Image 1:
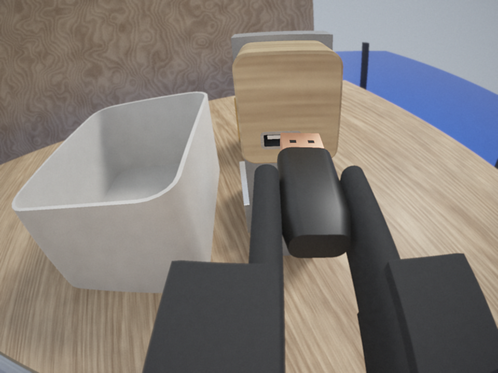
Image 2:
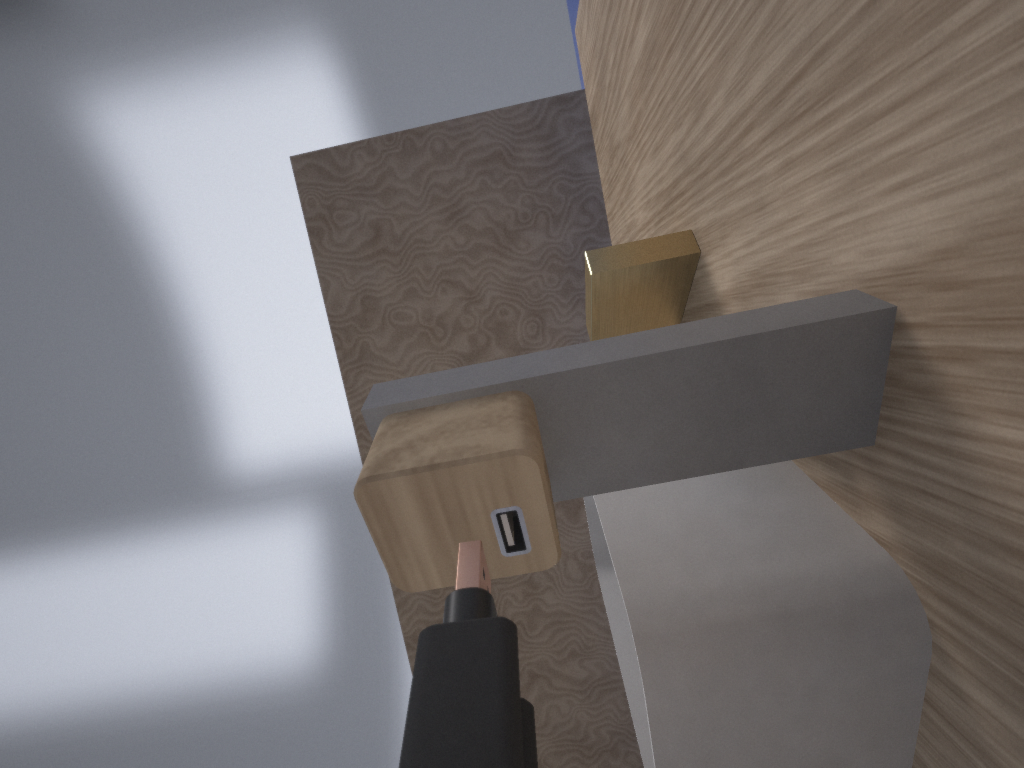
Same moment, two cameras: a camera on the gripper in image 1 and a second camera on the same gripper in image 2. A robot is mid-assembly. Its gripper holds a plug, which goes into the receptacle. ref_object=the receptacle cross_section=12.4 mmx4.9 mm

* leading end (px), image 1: x=299, y=139
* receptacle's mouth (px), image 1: x=281, y=140
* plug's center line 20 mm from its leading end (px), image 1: x=307, y=177
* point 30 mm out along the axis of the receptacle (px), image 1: x=285, y=192
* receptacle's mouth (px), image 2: x=511, y=532
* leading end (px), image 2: x=475, y=562
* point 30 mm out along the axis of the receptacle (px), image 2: x=516, y=655
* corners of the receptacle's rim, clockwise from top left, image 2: x=495, y=513, x=516, y=509, x=526, y=549, x=506, y=553
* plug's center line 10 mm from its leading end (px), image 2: x=473, y=604
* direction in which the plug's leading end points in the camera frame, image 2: [-0.04, -0.45, 0.89]
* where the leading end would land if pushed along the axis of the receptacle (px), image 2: x=477, y=519
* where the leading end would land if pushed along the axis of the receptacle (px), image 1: x=295, y=122
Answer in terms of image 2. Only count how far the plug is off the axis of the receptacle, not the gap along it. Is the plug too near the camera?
Yes
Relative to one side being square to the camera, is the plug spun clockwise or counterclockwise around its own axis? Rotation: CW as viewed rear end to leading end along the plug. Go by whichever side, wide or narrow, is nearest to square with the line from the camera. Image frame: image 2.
counterclockwise
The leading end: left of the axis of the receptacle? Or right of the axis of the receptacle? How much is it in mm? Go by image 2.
8 mm left
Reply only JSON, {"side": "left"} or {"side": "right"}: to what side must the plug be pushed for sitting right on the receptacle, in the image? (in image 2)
{"side": "right"}
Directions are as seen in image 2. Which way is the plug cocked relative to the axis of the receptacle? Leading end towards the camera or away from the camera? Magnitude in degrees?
0°
